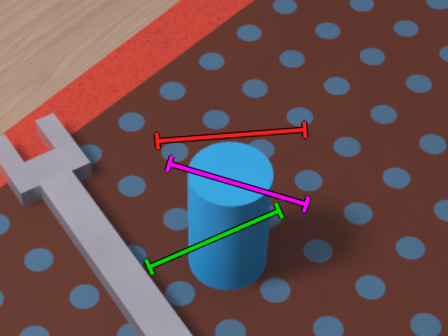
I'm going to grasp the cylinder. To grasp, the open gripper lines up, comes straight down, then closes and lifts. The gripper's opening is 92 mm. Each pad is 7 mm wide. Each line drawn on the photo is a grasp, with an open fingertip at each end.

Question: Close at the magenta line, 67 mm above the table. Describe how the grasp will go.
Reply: It's held firmly, and lifts cleanly.
